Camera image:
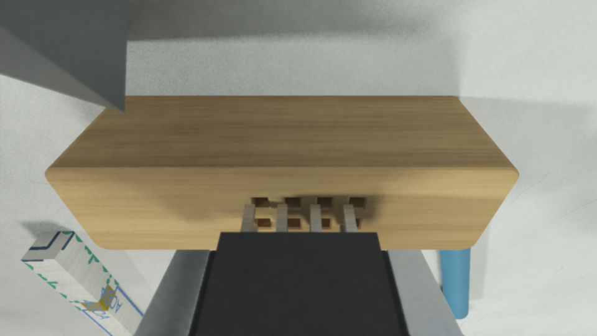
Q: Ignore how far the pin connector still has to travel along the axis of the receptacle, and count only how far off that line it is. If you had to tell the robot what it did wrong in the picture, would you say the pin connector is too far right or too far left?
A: I'd say it's too far left.
